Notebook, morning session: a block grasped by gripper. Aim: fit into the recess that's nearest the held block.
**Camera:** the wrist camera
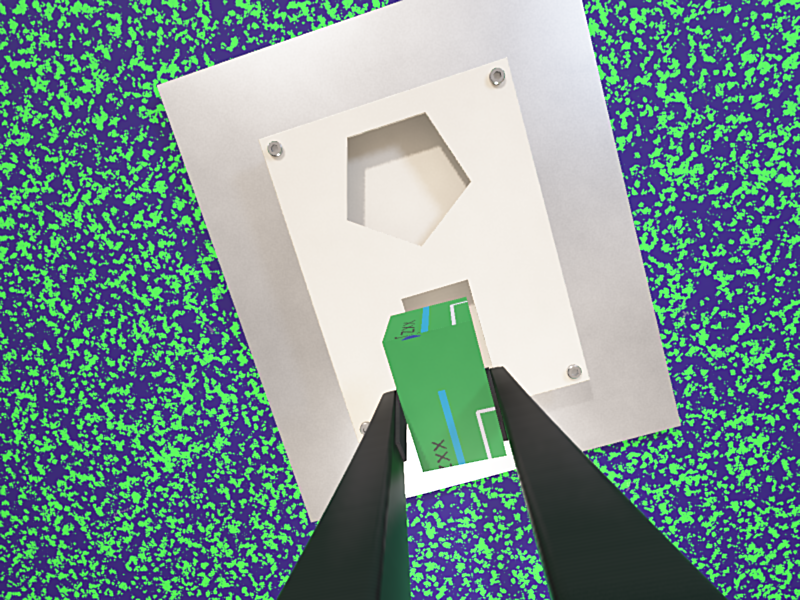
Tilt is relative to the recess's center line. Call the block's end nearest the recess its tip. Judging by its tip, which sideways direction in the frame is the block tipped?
Right

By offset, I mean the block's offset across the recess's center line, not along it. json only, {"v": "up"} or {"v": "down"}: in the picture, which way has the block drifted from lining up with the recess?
{"v": "down"}

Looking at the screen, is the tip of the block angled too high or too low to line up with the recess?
Too high

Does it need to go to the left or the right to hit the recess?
right

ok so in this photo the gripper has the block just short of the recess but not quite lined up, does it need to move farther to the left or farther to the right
farther to the right

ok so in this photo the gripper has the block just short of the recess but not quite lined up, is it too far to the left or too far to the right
too far to the left
